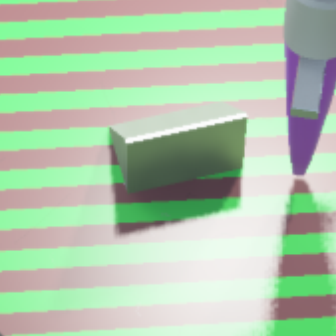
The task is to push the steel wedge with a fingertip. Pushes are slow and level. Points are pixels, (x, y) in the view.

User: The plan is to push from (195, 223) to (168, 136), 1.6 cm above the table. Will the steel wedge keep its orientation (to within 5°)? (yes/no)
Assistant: no
